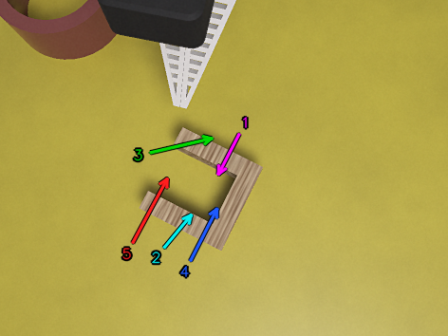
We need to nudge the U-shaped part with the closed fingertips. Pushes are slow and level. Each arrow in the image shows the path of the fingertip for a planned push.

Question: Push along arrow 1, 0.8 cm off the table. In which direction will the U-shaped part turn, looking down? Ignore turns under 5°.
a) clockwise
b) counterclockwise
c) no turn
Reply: c
